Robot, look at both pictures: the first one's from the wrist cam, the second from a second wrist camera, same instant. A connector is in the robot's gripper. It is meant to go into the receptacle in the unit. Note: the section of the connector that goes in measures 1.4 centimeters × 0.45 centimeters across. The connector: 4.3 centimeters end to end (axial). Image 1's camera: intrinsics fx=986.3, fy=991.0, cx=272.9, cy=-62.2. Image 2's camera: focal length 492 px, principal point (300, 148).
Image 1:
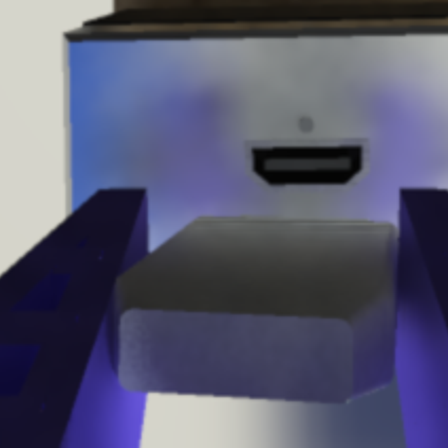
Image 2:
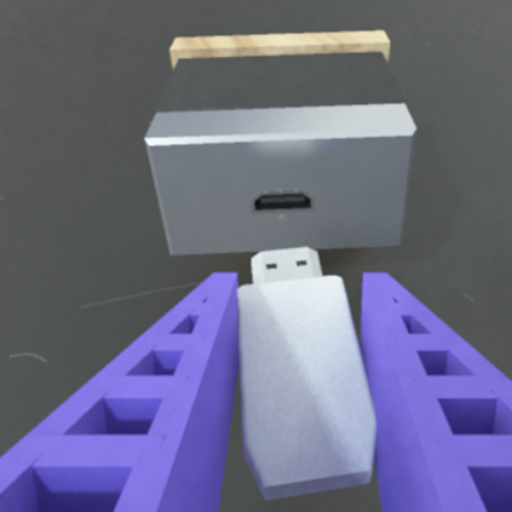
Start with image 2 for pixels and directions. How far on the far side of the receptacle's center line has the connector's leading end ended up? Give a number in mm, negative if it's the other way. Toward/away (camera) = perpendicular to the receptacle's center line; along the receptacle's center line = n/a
-3.0

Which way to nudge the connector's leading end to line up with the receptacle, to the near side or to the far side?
Far side

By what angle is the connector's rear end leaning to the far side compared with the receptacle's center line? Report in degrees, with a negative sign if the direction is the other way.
+6

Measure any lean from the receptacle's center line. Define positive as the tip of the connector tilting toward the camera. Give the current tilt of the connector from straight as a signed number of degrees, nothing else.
6

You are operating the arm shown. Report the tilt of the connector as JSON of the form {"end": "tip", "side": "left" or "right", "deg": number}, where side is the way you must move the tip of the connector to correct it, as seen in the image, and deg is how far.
{"end": "tip", "side": "right", "deg": 6}

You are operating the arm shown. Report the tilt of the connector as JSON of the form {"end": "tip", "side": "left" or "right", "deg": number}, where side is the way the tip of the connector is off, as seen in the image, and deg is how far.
{"end": "tip", "side": "left", "deg": 6}
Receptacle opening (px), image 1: (307, 165)
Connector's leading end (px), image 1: (304, 237)
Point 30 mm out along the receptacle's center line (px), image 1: (306, 229)
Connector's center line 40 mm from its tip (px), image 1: (241, 342)
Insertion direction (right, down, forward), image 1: [0.04, 0.02, 1.00]
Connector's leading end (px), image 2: (284, 255)
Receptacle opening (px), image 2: (282, 201)
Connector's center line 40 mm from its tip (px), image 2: (314, 463)
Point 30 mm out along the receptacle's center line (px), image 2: (283, 293)
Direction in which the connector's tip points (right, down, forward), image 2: [-0.14, -0.61, 0.78]
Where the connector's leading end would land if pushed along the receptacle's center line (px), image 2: (283, 192)
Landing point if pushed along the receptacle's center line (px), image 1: (305, 188)
